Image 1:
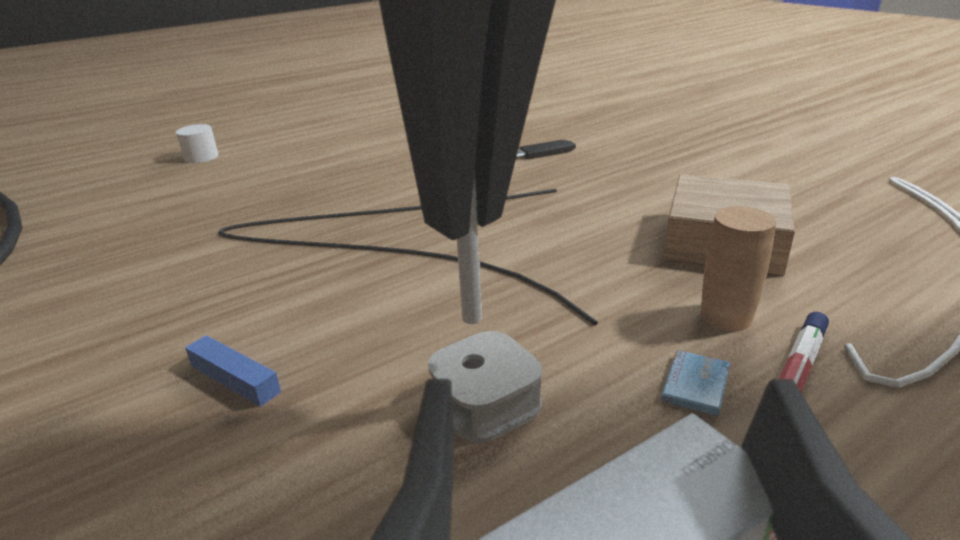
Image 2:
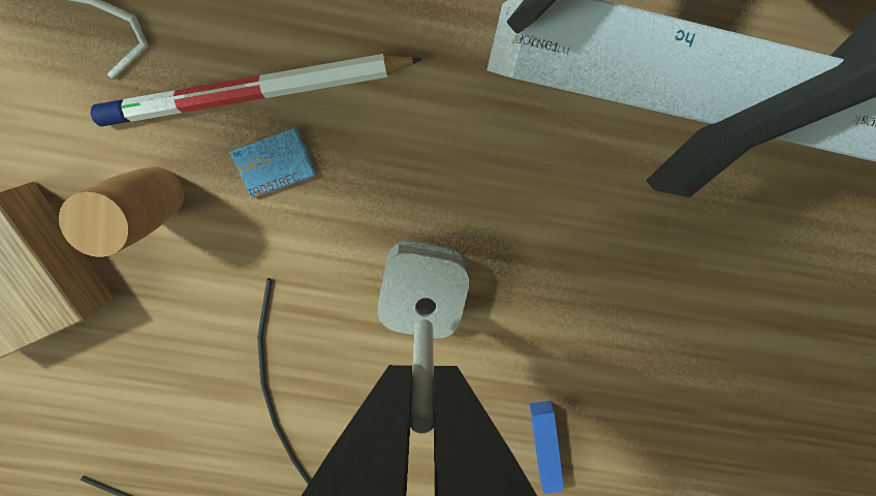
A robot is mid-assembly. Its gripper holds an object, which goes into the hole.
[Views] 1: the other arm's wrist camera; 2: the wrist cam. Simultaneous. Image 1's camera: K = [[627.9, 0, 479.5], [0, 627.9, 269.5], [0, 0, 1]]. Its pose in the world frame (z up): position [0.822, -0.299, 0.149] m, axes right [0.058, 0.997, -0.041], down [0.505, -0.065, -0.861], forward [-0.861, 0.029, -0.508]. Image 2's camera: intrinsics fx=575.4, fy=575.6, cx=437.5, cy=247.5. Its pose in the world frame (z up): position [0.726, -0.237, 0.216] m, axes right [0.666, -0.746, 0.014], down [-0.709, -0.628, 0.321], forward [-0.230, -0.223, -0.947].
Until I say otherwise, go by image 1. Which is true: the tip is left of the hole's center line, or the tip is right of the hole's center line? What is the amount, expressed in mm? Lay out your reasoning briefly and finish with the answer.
Tip at [472, 320], hole at [472, 361]
Gap along the axis ≈ 16.5 mm
Pushed straight in, it lands at [474, 360]
Its miss has a component of 1.8 px right
Scale that way ≈ 2.98 px/mm
Offset = 1.8 / 2.98 = 0.6 mm
Answer: right, 0.6 mm
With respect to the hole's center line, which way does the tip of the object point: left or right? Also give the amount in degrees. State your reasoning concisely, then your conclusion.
Tip at [472, 320]
30 mm back along its center line: [467, 237]
If it were straight, that would be at [467, 237]
The difference has a component of 0.0 px right
At about 3.36 px/mm, that's 0.0 / 3.36 = 0.0 mm
Its tail end leans asin(0.0 / 30) = 0° that way
Answer: 0°
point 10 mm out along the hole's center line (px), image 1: [471, 337]
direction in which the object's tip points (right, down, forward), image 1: [0.04, 0.86, 0.51]
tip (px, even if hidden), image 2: [424, 326]
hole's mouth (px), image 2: [426, 307]
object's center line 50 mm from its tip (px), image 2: [422, 409]
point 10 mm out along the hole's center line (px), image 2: [425, 319]
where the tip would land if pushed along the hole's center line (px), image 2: [424, 307]
